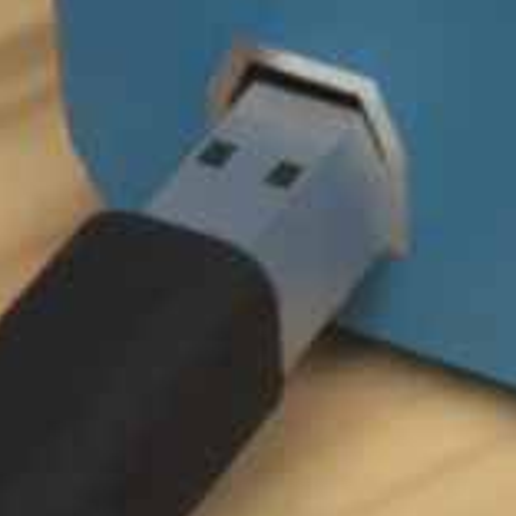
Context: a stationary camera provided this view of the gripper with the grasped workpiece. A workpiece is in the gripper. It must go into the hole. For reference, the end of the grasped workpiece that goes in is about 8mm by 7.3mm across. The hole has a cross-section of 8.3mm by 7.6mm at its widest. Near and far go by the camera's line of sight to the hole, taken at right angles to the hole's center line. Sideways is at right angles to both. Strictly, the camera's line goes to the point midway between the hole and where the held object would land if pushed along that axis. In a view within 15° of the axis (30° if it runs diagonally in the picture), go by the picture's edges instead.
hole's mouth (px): [306, 139]
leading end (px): [313, 155]
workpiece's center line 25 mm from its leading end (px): [37, 485]

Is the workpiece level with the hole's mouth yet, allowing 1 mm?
yes
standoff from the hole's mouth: 0.1 mm

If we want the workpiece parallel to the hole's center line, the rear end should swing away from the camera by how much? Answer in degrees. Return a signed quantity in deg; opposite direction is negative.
0

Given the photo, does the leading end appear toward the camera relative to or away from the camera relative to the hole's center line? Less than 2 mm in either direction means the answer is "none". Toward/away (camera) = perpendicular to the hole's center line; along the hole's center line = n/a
none

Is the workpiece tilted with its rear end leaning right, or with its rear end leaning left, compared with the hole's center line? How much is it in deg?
0 degrees

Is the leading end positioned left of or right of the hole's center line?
right

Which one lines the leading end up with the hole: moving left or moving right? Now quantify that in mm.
left, 0.7 mm

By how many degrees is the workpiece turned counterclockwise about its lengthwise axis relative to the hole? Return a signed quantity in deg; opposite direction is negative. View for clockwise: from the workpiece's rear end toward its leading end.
2

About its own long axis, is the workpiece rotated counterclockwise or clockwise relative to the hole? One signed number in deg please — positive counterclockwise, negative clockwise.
2
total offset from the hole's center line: 0.8 mm
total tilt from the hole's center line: 0 degrees
